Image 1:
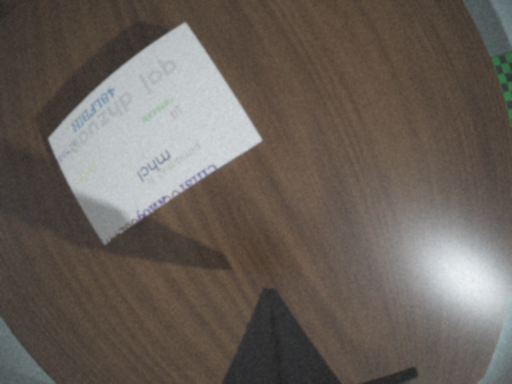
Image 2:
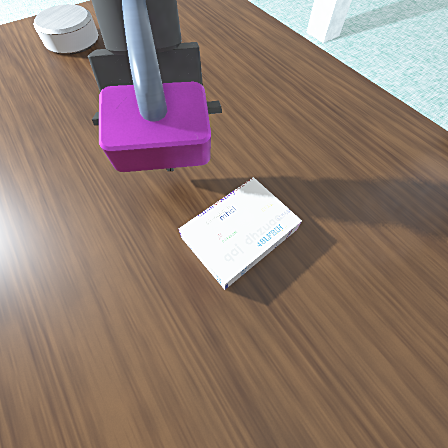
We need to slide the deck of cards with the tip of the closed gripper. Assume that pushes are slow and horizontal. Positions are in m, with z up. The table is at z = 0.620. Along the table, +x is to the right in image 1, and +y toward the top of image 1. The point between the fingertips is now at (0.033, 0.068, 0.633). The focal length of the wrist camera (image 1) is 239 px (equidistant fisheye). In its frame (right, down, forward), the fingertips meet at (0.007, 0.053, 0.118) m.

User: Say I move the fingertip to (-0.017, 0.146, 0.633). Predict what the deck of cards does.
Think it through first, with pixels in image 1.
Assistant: The push goes from (268, 291) to (161, 139).
In image 1, it goes mostly up.
The center of mass is at (141, 136).
The push's line passes right of the center of mass.
Pushing up, right of the center of mass, turns it counterclockwise.
Answer: It slides, and turns counterclockwise by about 10° (seen from above).
